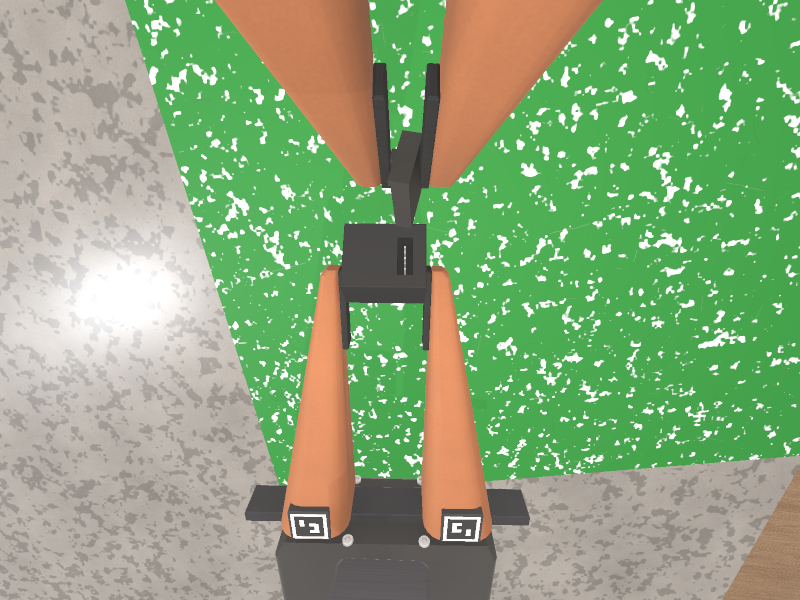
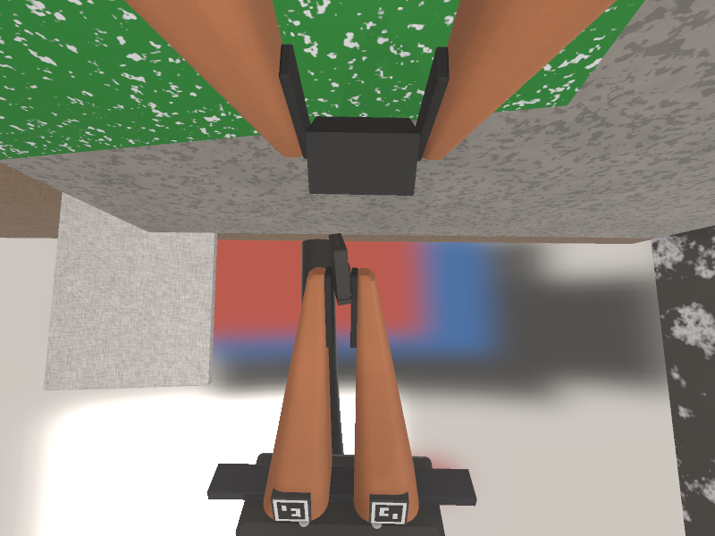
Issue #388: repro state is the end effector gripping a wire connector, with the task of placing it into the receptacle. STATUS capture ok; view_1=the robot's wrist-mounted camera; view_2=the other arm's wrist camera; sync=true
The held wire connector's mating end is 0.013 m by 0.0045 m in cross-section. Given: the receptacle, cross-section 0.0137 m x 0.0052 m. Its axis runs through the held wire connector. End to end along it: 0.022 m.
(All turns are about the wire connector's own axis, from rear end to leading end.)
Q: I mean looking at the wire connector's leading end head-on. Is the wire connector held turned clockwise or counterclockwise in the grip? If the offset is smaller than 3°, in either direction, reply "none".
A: Counterclockwise
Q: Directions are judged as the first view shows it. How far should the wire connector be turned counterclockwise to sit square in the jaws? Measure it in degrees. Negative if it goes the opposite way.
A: 13
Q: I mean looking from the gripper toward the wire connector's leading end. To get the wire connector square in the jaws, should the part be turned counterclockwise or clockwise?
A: Counterclockwise
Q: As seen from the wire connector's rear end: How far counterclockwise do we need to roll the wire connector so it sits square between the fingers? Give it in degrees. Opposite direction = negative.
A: 13
